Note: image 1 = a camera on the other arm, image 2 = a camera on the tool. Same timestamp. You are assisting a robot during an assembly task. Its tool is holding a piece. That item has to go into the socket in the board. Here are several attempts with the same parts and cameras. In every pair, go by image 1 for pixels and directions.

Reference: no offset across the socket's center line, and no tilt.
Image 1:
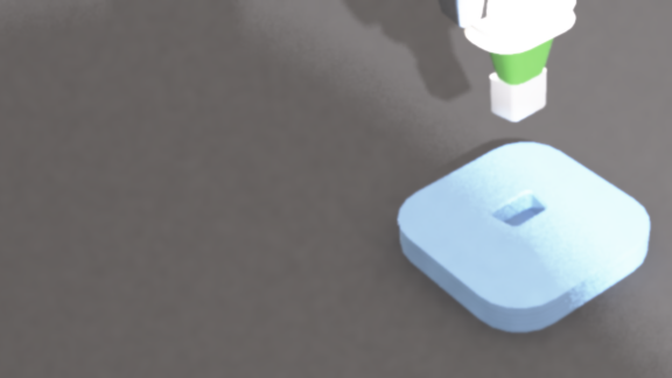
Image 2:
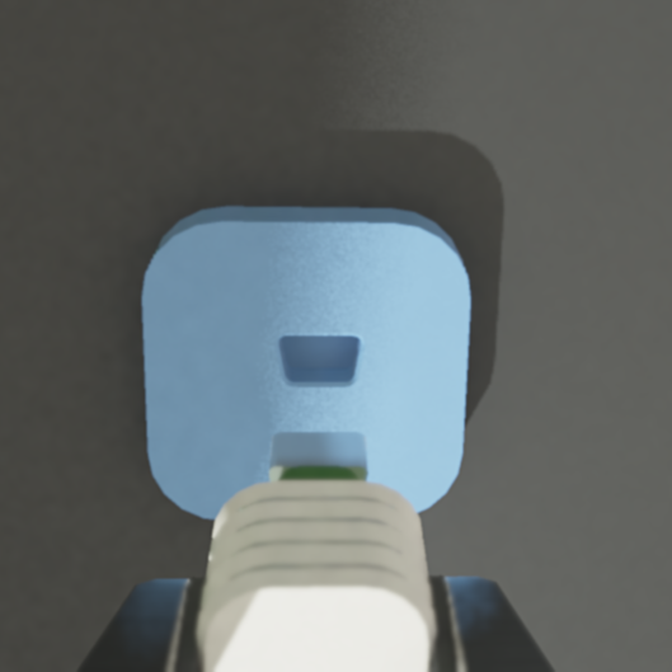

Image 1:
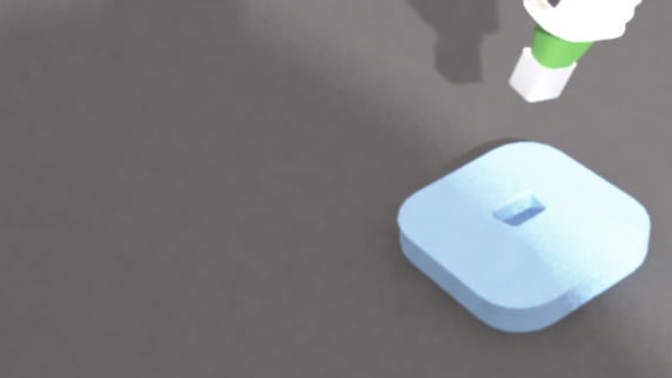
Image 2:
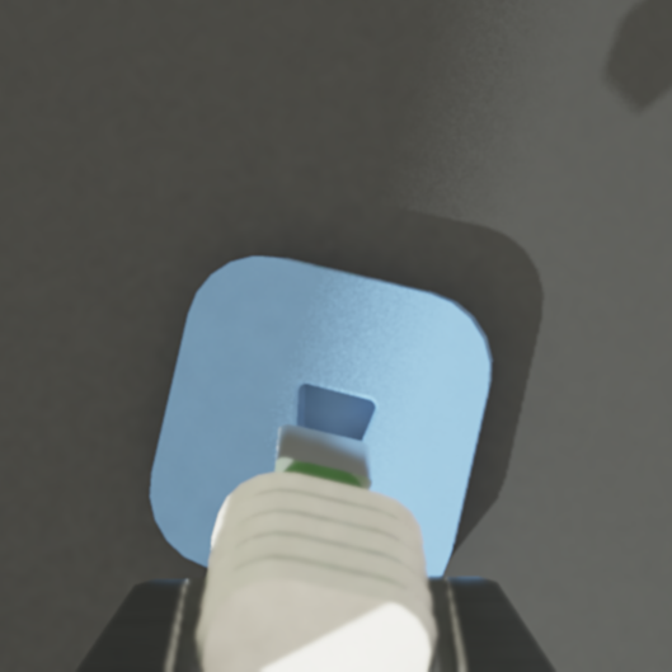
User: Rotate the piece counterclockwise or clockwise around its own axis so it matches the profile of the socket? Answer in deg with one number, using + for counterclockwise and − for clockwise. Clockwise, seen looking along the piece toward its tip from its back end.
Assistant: 4.5

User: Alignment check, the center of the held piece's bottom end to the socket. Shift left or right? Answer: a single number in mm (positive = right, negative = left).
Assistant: -3.3

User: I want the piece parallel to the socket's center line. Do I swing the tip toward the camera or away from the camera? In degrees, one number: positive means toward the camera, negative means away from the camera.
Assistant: 2.4

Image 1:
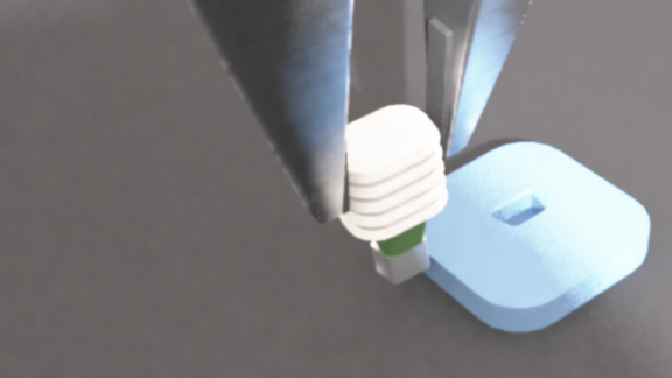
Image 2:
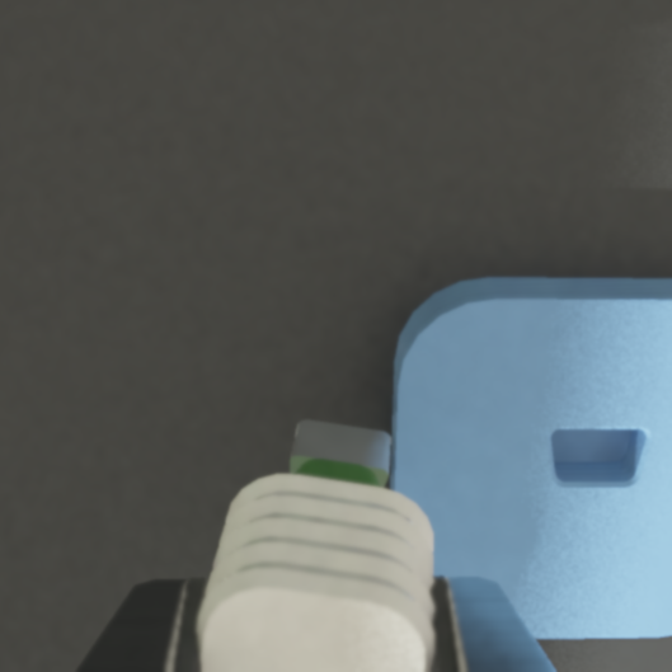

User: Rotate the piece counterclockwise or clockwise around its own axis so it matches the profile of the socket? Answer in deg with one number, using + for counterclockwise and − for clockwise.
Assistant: 7.3

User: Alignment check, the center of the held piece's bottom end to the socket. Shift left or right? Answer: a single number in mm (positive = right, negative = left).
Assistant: 27.4

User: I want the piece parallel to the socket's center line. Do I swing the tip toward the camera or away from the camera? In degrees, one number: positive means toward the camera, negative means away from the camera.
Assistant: 4.8
